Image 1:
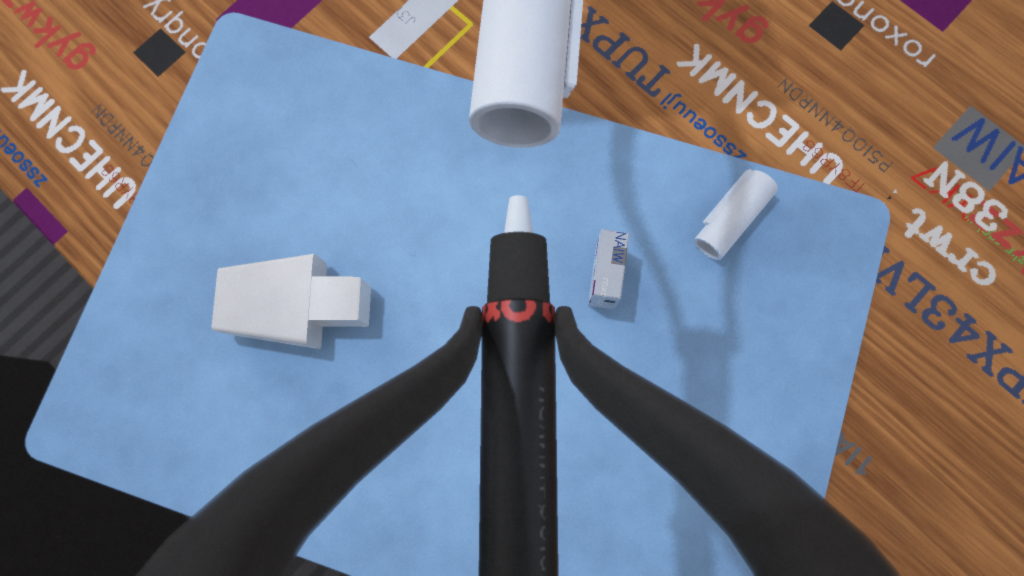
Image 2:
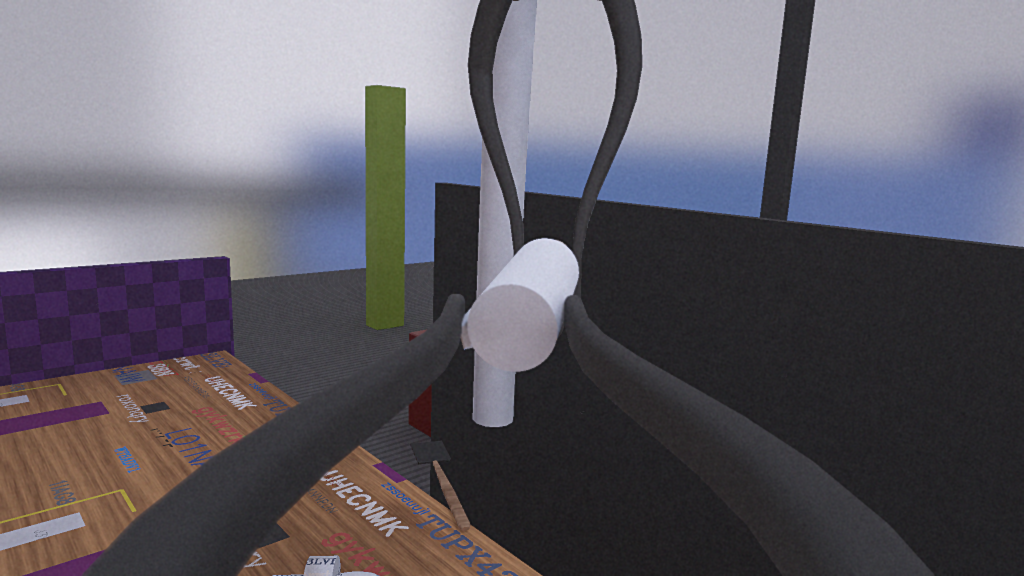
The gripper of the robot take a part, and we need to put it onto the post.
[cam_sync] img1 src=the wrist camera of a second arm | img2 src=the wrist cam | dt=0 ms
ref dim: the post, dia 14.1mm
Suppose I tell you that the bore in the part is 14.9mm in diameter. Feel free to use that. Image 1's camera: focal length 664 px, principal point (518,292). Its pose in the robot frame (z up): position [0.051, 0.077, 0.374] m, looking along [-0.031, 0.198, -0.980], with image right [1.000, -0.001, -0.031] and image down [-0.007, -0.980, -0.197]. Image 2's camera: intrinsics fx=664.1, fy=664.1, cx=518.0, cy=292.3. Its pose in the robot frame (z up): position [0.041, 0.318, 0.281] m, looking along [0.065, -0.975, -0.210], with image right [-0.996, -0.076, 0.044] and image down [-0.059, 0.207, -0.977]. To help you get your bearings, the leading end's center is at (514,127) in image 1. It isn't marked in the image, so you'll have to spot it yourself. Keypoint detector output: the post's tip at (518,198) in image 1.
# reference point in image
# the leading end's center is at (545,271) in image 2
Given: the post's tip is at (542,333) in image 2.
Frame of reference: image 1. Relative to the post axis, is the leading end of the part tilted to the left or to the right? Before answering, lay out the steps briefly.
Leading end at (514,127)
20 mm back along its center line: (523,41)
If it were straight, that would be at (514,39)
The difference has a component of 8.7 px to the right
At about 4.77 px/mm, that's 8.7 / 4.77 = 1.8 mm
Its back end leans asin(1.8 / 20) = 5° that way, so its leading end points to the left
=> left
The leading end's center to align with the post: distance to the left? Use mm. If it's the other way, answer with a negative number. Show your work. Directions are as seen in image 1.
Leading end at (514,127), post at (518,198)
Gap along the axis ≈ 7.4 mm
Pushed straight on, it lands at (514,161)
Its miss has a component of 4.1 px to the left
Scale that way ≈ 4.65 px/mm
Offset = 4.1 / 4.65 = 0.9 mm
=> -0.9
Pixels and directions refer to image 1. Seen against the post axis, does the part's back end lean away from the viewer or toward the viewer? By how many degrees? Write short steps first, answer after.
Leading end at (514,127)
20 mm back along its center line: (523,41)
If it were straight, that would be at (514,39)
The difference has a component of 0.7 px away from the viewer
At about 2.88 px/mm, that's 0.7 / 2.88 = 0.2 mm
Its back end leans asin(0.2 / 20) = 1° that way, so its leading end points toward the viewer
=> away, 1°
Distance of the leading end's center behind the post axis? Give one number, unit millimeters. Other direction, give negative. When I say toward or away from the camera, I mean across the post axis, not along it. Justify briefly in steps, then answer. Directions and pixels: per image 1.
Image 1: leading end at (514,127), post at (518,198)
Image 2: leading end at (545,271), post at (542,333)
Let g be the gap along the axis, d the offset away from image 1's camera, and s the offset to the right in image 1
s ≈ -0.9 mm
In image 1 it looks 14.4 mm out along the axis: 0.93 g - 0.37 d = 14.4
In image 2 it looks -17.1 mm out along the axis: 0.3 g + 0.95 d + 0.11 s = -17.1
Solving: g = 7.4 mm, d = -20.2 mm
=> -20.2
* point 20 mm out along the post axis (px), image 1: (518,119)
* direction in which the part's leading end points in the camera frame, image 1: [-0.09, 0.97, -0.25]
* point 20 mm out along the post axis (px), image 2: (539,356)
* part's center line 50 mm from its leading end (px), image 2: (514,325)
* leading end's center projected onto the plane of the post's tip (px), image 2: (546,265)
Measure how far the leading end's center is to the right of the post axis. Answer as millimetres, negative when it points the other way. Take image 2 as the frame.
1.0
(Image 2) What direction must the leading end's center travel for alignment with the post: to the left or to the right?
left
